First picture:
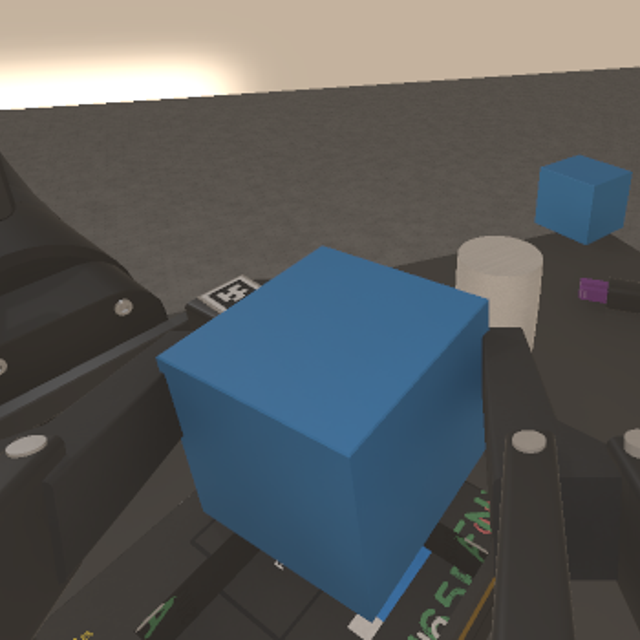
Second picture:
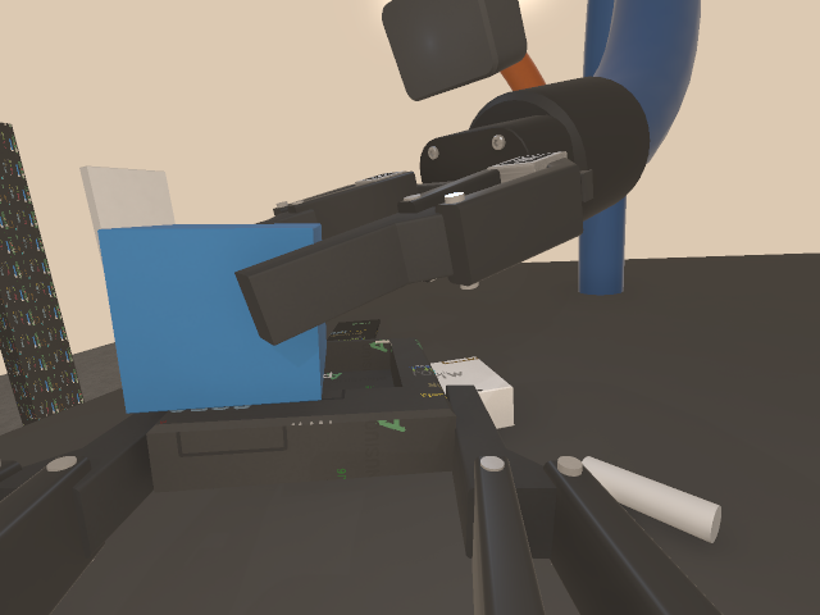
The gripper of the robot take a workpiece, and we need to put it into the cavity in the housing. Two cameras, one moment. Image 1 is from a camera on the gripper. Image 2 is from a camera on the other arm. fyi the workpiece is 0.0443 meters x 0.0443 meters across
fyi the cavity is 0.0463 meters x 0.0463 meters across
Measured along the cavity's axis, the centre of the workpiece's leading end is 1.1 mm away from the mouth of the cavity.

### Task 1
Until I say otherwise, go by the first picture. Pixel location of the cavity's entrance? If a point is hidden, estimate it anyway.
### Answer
(321, 589)
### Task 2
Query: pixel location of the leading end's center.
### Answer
(353, 477)
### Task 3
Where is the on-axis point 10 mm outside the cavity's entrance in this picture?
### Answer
(315, 556)
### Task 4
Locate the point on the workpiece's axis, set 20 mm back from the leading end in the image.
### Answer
(344, 411)
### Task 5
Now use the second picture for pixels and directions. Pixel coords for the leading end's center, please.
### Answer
(246, 373)
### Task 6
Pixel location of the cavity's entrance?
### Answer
(323, 362)
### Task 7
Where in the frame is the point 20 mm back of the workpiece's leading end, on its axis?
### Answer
(240, 306)
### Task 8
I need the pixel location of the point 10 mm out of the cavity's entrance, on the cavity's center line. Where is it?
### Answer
(322, 332)
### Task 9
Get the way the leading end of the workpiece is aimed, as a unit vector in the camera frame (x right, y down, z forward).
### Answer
[0.00, 0.98, 0.22]
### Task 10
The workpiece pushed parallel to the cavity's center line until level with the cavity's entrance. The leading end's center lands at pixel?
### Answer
(247, 377)
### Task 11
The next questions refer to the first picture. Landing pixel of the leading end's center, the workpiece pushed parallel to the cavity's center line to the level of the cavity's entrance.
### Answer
(353, 481)
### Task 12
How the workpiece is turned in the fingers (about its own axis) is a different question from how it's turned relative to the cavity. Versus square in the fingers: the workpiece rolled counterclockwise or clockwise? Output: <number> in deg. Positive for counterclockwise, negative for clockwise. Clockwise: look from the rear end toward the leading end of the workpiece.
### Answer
-30
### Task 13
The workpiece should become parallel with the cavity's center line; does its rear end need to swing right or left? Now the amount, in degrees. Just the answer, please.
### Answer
1° right
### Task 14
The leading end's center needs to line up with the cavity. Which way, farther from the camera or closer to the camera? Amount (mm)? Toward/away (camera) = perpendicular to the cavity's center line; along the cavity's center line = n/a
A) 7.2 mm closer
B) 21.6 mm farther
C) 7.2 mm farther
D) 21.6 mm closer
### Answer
D
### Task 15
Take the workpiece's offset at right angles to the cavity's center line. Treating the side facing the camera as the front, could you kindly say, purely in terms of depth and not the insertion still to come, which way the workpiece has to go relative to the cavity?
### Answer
Toward the front
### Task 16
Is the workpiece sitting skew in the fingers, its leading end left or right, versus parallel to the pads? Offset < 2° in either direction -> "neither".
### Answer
neither
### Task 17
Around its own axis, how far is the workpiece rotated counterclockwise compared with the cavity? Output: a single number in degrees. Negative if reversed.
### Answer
2
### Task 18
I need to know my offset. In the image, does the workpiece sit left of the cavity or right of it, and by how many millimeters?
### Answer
Right of it, 9.4 mm
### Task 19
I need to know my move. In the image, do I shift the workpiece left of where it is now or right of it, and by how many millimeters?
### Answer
Left of it, 9.4 mm
